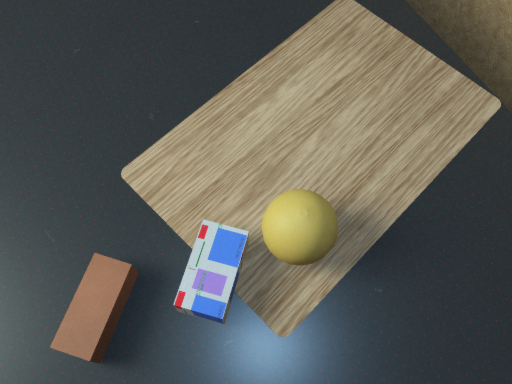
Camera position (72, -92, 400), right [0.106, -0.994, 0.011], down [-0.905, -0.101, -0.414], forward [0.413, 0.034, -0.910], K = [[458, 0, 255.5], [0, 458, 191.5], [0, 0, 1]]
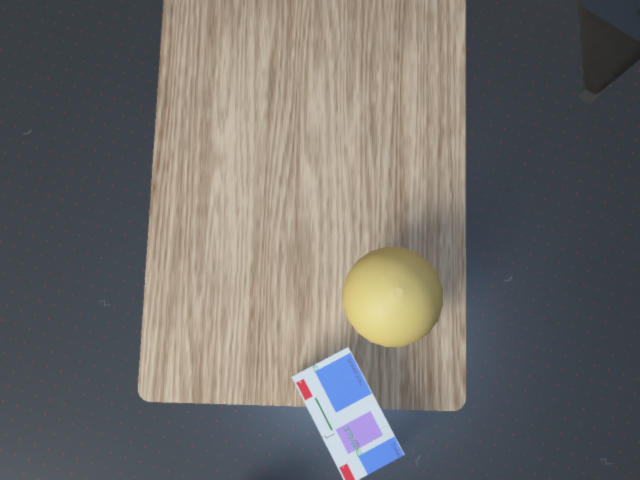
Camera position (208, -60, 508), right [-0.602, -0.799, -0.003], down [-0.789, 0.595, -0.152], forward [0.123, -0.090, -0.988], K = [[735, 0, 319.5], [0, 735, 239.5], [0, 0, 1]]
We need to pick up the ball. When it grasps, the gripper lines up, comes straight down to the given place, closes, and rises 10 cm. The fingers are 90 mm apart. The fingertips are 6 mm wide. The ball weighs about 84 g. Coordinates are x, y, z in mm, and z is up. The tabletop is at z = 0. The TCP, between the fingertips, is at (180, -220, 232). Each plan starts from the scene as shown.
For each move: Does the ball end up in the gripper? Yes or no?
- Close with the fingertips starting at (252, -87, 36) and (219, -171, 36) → No
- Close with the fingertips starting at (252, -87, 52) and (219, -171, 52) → No
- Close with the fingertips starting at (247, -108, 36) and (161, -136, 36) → Yes
